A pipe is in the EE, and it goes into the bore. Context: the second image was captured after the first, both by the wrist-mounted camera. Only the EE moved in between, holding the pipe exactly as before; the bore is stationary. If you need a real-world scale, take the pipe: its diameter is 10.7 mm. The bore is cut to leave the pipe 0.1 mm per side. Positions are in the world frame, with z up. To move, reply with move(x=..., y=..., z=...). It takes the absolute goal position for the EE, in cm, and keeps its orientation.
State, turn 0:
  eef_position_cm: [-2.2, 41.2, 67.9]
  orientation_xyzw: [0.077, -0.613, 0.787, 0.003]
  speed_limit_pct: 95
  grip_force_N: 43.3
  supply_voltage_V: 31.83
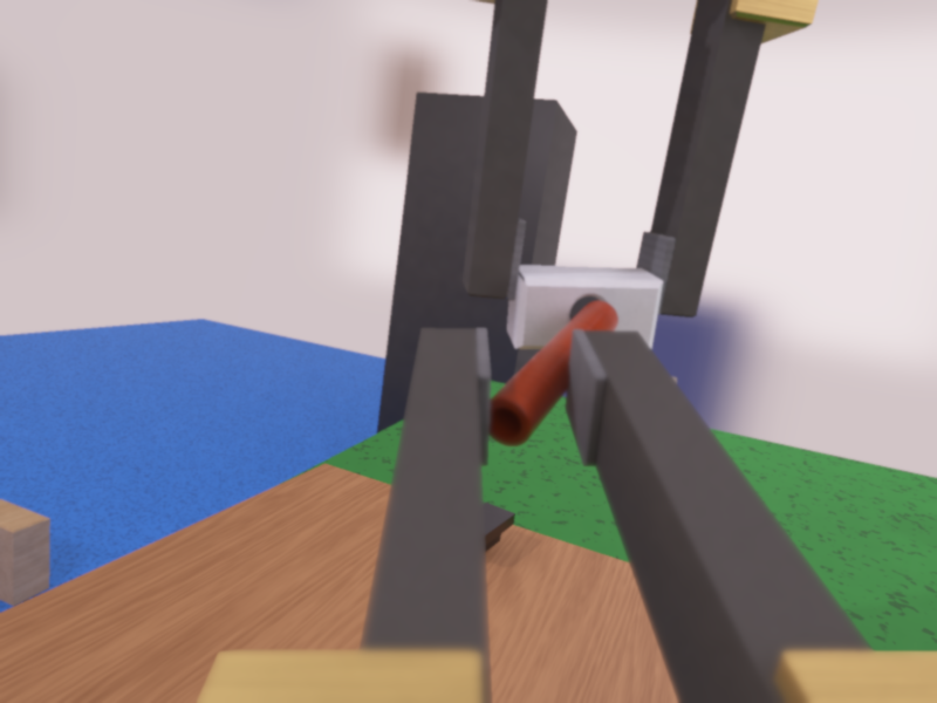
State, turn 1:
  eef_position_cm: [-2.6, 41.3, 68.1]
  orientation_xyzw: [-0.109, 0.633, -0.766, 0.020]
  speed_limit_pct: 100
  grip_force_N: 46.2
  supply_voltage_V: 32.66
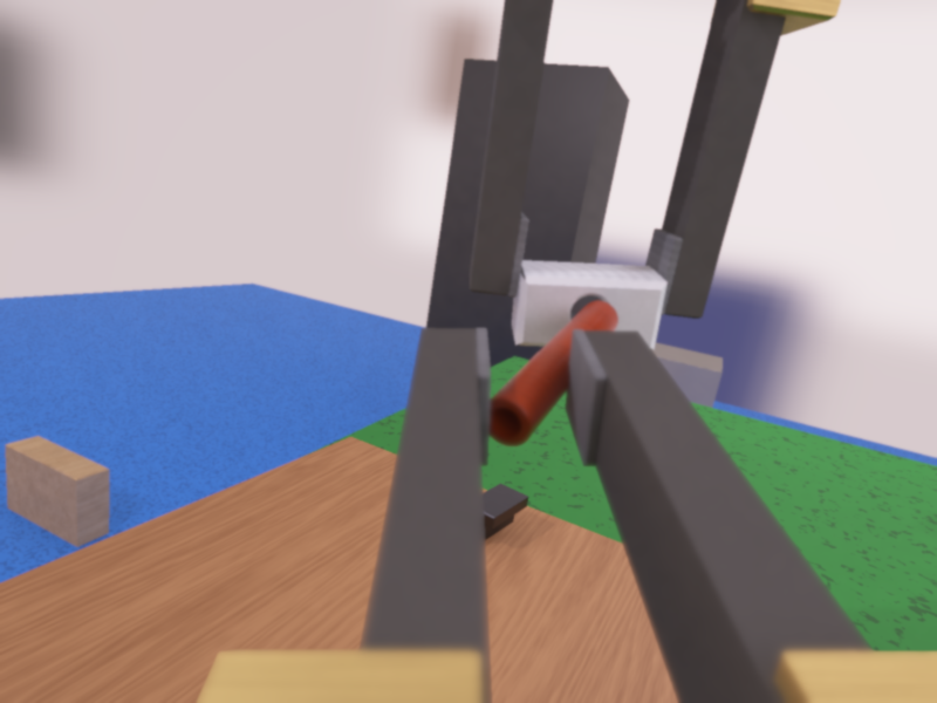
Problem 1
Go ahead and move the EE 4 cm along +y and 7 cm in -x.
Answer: move(x=-9.6, y=45.3, z=68.1)

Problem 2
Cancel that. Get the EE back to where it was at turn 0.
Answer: move(x=-2.2, y=41.2, z=67.9)
